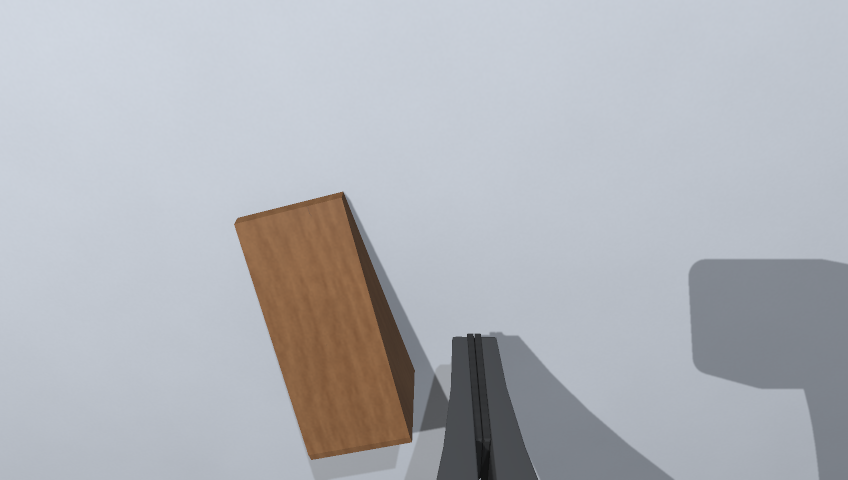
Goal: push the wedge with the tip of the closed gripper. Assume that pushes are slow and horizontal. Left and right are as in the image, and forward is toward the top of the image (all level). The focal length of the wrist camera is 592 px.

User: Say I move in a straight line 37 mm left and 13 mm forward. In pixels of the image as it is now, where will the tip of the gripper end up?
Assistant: (318, 312)

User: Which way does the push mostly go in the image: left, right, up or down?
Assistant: left

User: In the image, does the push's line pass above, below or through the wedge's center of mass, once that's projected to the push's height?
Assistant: Above it

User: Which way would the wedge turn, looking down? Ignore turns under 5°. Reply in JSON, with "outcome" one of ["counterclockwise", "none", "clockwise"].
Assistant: {"outcome": "counterclockwise"}
